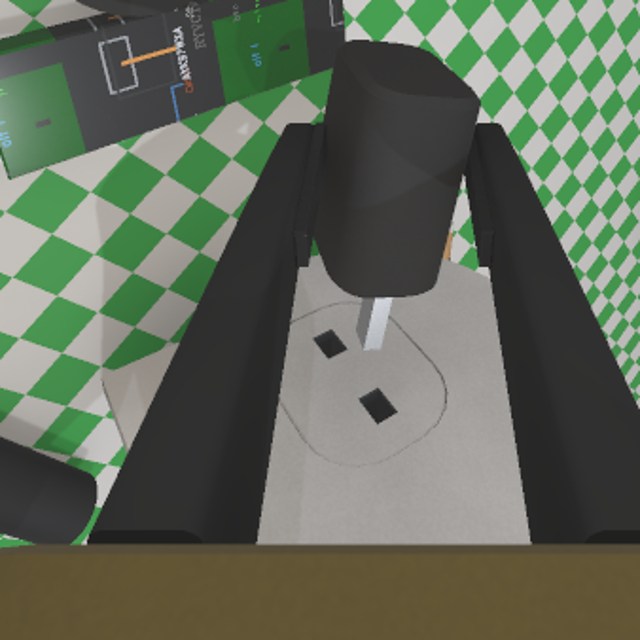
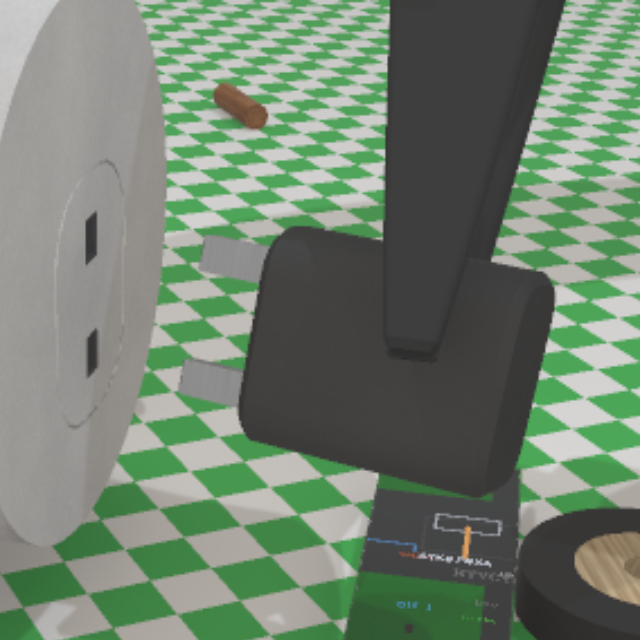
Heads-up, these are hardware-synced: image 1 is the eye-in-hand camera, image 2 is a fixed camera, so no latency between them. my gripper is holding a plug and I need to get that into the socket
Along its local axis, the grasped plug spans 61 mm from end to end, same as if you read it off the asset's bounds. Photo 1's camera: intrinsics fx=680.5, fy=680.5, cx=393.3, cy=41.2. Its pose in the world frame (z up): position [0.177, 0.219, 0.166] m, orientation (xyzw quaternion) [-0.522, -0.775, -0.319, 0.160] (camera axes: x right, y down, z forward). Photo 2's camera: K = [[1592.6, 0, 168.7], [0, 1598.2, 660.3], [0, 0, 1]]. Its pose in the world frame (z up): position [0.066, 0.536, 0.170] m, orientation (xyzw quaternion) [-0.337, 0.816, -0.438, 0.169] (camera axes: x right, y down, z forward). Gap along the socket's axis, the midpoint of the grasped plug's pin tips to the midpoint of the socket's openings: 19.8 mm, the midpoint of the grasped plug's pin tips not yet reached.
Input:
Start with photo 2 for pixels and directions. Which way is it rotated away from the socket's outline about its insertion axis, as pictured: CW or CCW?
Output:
CW

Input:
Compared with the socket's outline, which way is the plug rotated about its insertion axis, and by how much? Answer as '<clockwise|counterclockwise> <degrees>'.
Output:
clockwise 17

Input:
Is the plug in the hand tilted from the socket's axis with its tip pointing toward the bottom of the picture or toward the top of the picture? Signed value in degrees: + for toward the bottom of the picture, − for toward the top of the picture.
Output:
-4

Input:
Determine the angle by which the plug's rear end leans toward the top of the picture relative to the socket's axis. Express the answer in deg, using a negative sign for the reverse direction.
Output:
-4

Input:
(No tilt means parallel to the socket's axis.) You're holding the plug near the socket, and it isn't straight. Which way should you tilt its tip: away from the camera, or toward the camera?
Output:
toward

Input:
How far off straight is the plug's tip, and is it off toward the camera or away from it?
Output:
10°, away from the camera

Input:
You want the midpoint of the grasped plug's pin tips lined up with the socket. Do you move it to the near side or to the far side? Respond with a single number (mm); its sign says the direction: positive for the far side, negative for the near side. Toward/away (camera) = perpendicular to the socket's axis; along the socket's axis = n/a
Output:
0.2

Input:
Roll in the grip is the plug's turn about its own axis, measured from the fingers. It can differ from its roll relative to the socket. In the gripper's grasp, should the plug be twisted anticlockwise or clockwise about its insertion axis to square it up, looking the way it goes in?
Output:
Clockwise

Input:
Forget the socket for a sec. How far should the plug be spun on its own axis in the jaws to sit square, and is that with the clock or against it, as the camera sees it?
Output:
19 degrees with the clock
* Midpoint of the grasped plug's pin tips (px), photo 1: (354, 308)
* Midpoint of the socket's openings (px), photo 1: (352, 373)
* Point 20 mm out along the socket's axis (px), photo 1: (354, 310)
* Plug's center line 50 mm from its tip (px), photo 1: (396, 114)
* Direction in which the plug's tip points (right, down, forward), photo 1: [-0.20, 0.95, 0.26]
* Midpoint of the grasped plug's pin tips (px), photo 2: (194, 314)
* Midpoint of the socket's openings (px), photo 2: (91, 296)
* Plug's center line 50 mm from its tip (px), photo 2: (456, 374)
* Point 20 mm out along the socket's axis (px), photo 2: (196, 310)
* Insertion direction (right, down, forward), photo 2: [-0.95, -0.18, 0.24]
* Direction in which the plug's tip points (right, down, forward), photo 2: [-0.88, -0.28, 0.39]
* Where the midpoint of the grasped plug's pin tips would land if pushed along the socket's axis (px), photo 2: (91, 300)
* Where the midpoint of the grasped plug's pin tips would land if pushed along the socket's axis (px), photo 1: (353, 370)

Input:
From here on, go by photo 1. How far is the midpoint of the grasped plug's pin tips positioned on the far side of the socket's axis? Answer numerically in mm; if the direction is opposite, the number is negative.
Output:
0.7

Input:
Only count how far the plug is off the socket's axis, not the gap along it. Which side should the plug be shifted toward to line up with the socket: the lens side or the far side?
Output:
the lens side
